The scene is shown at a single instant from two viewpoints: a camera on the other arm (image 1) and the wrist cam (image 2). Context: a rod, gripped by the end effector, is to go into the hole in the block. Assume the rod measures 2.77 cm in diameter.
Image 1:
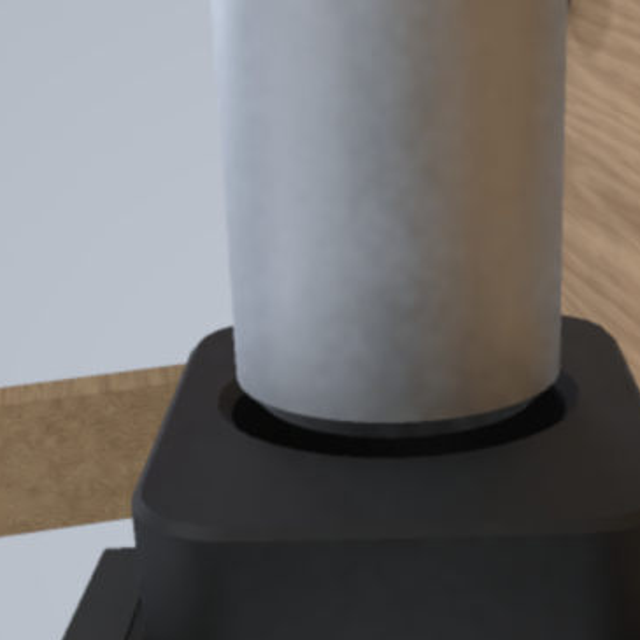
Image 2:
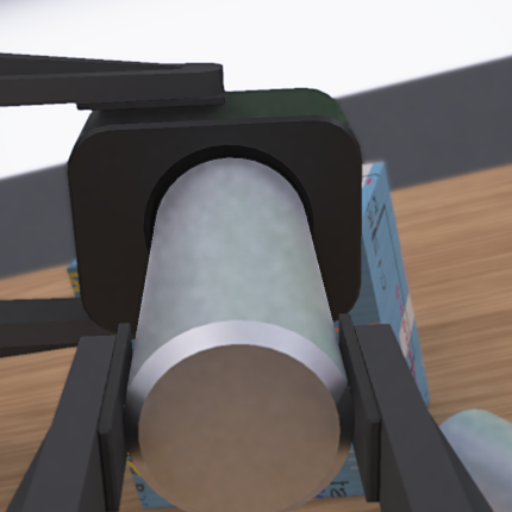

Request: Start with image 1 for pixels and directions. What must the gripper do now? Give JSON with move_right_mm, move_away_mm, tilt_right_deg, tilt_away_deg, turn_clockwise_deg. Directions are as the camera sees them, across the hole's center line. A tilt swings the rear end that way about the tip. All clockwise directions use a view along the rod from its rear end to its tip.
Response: {"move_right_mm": 0.0, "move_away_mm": -0.4, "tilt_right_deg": 0, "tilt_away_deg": 0, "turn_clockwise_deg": 0}
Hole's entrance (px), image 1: x=398, y=392
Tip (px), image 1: x=398, y=388
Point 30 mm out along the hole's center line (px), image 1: x=388, y=27
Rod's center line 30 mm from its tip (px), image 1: x=389, y=24
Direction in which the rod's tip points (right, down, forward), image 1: [0.03, 0.91, 0.41]
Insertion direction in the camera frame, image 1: [0.03, 0.91, 0.41]
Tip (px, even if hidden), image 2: x=230, y=228
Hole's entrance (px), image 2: x=228, y=228
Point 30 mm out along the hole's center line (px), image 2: x=230, y=292
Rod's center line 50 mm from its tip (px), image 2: x=235, y=349
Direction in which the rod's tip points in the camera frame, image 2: [0.01, -0.40, 0.92]
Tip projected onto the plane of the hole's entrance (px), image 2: x=230, y=228
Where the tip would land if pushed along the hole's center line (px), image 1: x=398, y=390
